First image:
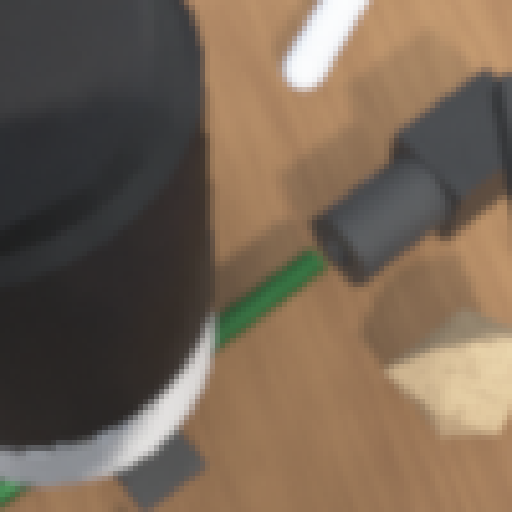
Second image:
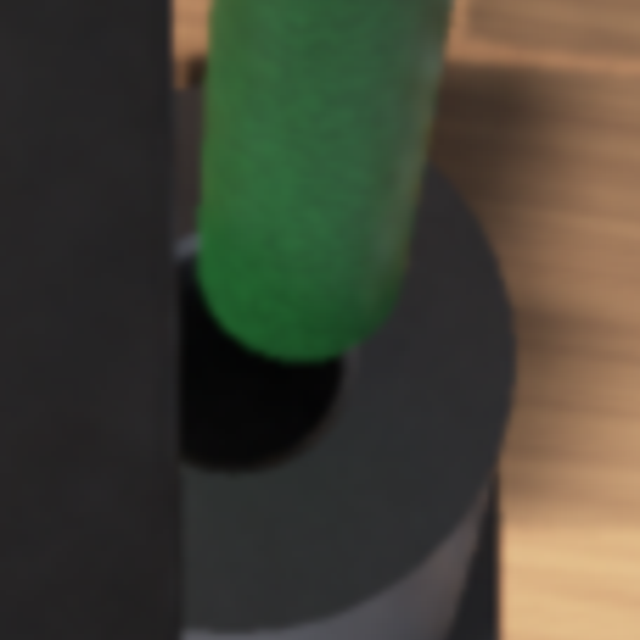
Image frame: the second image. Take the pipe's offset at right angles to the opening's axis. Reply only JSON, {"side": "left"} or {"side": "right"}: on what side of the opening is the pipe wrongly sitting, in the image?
{"side": "right"}
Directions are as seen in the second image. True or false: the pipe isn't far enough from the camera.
False
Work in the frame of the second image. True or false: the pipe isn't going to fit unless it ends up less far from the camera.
True
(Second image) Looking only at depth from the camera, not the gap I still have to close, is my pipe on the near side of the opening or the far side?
It's on the far side.
